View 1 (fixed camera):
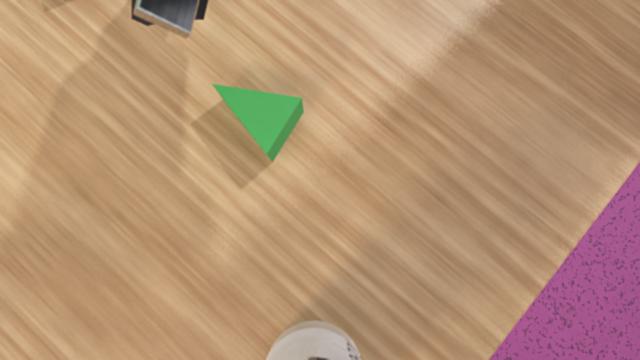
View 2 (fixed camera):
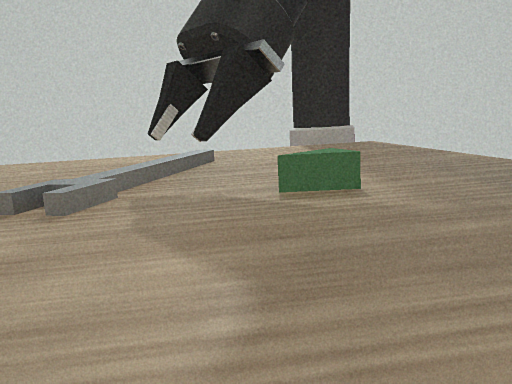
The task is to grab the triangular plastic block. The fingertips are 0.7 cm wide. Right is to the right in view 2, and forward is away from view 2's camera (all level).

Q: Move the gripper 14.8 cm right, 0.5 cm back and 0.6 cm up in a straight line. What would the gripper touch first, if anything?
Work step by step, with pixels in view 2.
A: Path of the gripper's tip: (174, 138) to (447, 112)
Height above the table: 3.1 cm to 3.7 cm
Nothing is in the way.
Answer: Nothing
